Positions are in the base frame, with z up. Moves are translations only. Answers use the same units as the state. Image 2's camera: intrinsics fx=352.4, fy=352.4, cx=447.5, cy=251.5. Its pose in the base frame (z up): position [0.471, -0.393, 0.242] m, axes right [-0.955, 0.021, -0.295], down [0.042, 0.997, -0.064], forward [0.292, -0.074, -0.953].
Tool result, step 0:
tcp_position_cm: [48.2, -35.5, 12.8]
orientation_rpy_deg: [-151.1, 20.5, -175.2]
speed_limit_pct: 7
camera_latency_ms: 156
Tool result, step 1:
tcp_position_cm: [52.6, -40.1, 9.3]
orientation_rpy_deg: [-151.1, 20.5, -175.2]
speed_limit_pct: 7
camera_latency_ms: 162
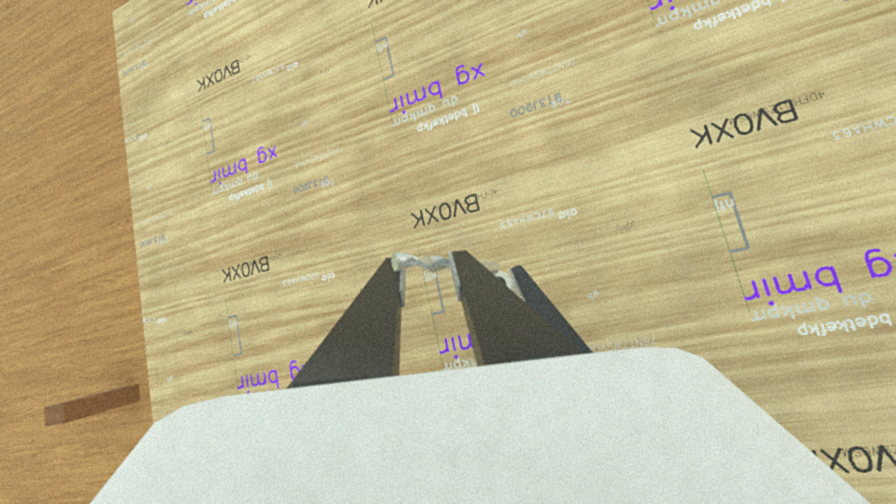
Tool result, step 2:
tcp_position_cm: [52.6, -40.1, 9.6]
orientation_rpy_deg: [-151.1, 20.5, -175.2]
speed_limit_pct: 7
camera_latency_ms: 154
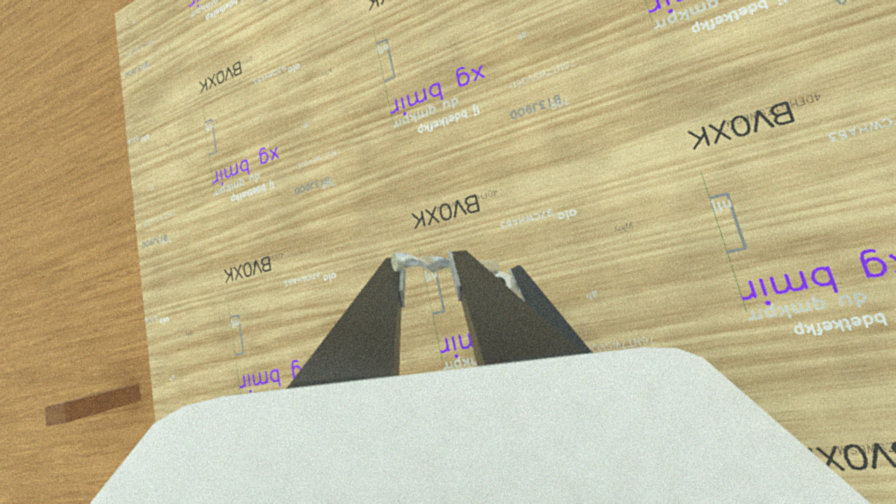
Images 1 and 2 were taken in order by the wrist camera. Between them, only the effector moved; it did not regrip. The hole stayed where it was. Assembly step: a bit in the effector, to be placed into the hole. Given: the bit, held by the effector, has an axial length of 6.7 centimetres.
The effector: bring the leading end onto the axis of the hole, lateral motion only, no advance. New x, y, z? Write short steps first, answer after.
Now at [52.6, -40.1, 9.6]
Move by [0.1, 0.8, 0.0]
x: 52.6 + 0.1 = 52.7
y: -40.1 + 0.8 = -39.3
z: 9.6 + 0.0 = 9.6
=> [52.7, -39.3, 9.6]
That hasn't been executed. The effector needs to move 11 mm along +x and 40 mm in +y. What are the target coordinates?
[53.7, -36.1, 9.6]
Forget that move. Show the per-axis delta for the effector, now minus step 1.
[0.0, 0.0, 0.3]
